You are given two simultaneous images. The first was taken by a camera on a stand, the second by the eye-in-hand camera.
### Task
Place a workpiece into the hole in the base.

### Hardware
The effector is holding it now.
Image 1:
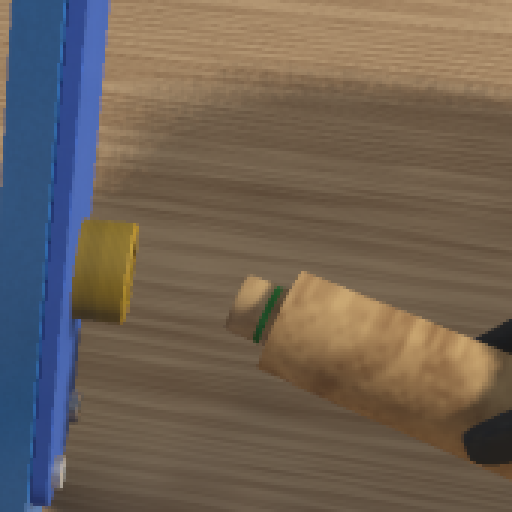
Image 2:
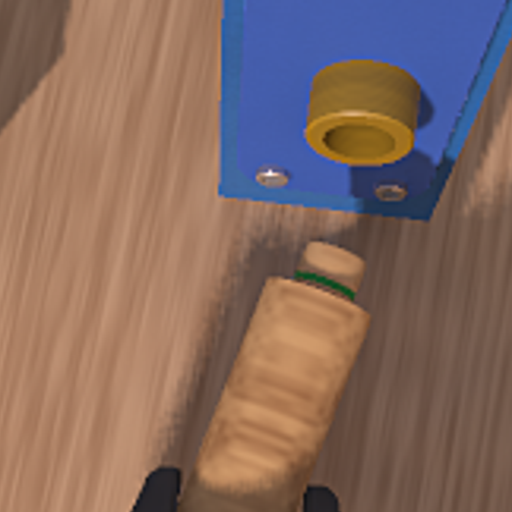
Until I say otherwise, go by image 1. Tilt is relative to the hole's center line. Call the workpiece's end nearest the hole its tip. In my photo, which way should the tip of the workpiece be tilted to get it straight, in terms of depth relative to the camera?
Toward the camera

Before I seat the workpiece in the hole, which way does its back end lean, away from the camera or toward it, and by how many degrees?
Toward the camera, by 8 degrees.

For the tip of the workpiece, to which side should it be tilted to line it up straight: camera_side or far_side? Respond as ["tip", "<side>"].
["tip", "camera_side"]

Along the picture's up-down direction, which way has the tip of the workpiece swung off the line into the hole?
Upward

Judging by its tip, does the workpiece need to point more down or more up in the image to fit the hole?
down

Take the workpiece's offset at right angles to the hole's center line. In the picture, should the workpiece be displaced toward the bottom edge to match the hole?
No
